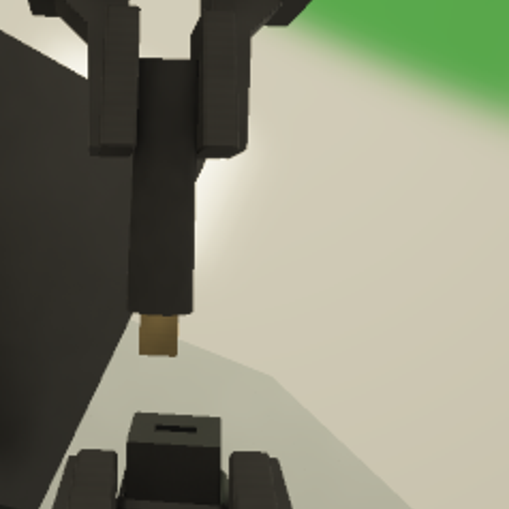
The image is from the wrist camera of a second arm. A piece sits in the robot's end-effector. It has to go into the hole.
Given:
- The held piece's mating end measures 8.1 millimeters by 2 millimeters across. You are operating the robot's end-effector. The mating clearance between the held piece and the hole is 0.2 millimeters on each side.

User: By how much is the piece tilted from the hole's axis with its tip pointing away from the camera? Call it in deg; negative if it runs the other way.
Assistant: 0
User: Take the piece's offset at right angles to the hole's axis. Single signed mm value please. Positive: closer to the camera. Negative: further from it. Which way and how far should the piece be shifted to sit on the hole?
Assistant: 2
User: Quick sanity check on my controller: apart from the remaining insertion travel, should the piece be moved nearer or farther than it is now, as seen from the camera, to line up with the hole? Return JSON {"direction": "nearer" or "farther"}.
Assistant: {"direction": "nearer"}
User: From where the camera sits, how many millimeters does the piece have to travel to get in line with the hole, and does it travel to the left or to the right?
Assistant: 4 mm, to the right
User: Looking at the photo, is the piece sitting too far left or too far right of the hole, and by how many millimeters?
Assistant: Too far left, 4 mm
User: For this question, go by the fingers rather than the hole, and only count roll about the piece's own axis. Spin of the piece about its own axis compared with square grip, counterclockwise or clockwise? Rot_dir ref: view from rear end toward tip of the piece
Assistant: Clockwise
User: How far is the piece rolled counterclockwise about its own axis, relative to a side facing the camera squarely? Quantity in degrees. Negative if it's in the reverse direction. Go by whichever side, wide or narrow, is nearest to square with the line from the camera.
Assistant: -4
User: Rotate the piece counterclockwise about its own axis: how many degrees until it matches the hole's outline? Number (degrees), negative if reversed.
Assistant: -1
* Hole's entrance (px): (175, 428)
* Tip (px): (158, 354)
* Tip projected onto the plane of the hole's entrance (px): (155, 422)
